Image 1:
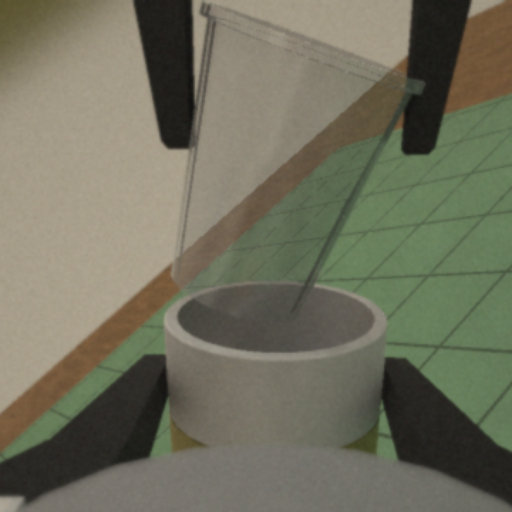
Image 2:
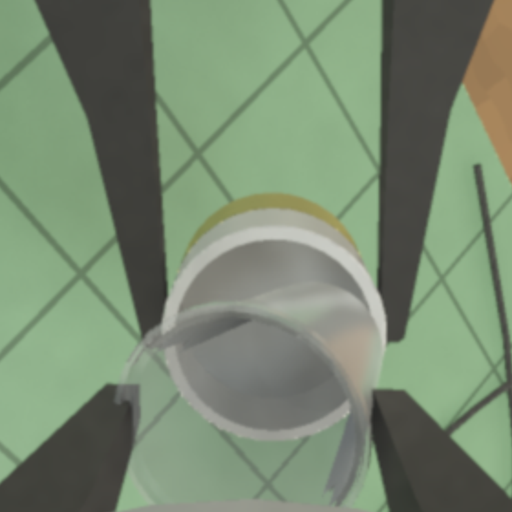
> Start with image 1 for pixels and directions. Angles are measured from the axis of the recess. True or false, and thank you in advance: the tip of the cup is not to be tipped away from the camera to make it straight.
True
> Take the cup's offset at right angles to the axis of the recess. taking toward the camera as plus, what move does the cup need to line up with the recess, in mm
+1 mm
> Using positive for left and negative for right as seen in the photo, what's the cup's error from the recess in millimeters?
+8 mm
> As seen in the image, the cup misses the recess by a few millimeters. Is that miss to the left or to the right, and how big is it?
To the left, 8 mm
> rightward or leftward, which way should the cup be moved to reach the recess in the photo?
rightward
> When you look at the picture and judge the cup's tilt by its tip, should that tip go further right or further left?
The tip should go further right.
